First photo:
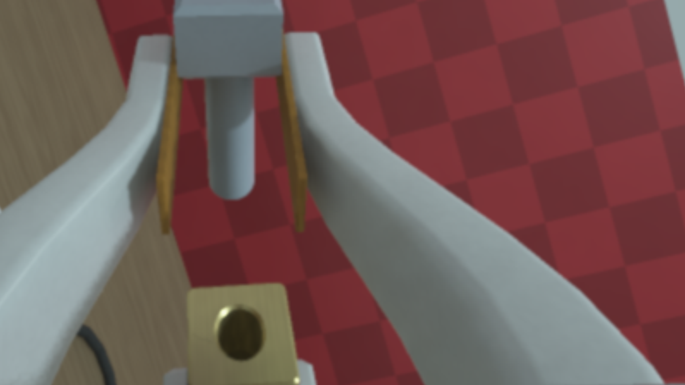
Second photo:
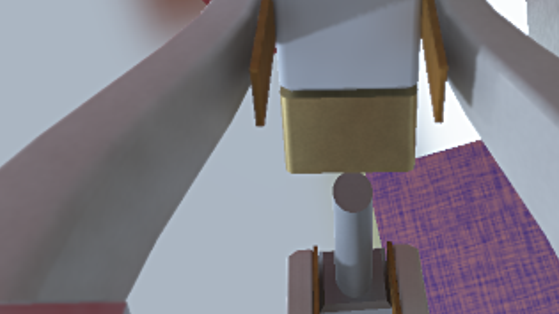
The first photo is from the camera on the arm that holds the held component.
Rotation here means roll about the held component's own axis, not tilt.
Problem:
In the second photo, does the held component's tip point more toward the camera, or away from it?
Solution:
toward
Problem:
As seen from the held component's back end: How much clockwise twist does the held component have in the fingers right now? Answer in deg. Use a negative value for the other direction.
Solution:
0.0
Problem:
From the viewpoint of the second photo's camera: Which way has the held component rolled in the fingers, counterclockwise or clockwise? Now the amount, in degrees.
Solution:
0.0°
